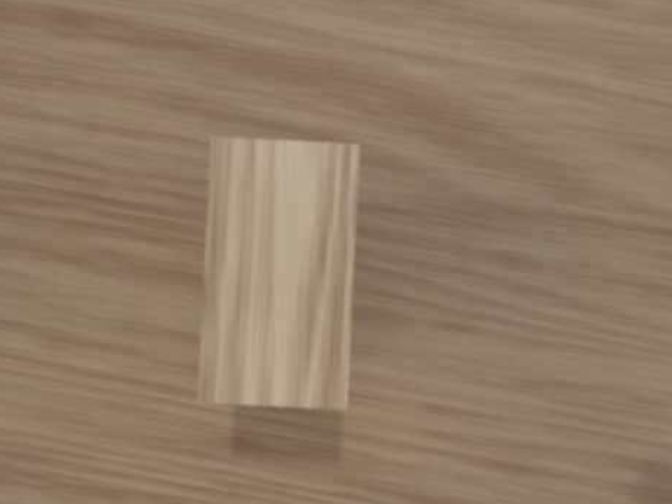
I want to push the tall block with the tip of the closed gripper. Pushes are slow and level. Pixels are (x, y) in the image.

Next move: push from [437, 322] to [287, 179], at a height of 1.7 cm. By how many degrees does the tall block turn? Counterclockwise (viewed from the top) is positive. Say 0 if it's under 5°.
34
